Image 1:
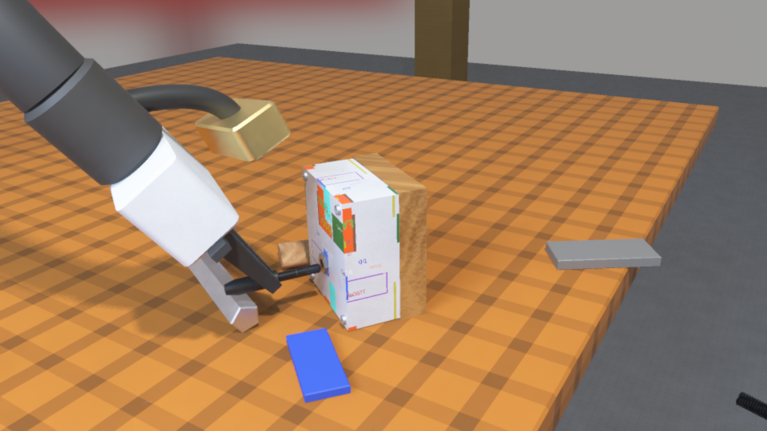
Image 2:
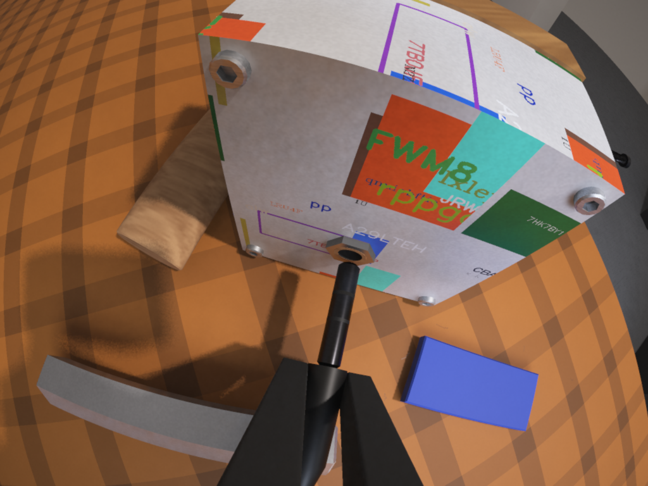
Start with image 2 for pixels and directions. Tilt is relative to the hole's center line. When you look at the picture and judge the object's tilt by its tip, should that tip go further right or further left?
The tip should go further right.
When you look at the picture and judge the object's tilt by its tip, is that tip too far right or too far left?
The tip is too far left.
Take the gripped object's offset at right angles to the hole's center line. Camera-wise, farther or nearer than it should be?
Farther
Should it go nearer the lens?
Yes
